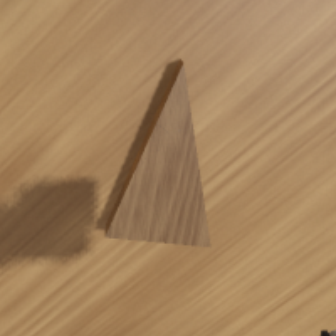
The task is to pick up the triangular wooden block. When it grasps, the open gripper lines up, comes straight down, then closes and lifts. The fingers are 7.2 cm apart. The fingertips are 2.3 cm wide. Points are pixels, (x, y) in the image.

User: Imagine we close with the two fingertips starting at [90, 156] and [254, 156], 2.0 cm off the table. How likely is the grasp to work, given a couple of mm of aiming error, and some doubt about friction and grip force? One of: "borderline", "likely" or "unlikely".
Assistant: unlikely
